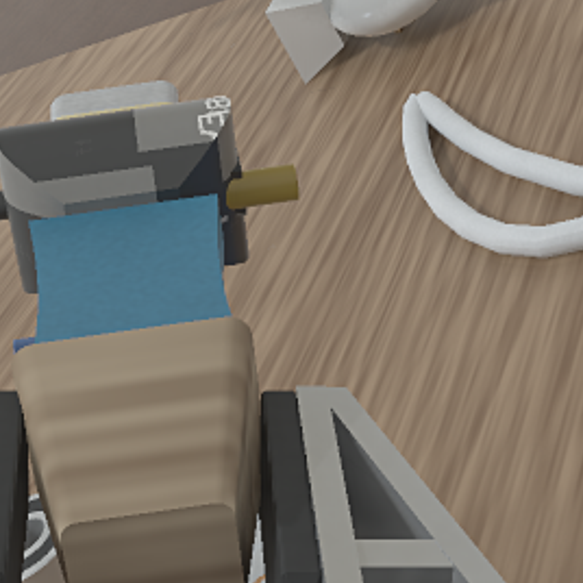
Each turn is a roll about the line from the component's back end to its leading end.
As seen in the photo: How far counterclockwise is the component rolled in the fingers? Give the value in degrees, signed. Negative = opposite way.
+8

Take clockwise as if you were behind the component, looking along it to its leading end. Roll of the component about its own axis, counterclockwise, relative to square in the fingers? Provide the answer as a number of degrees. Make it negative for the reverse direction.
+8
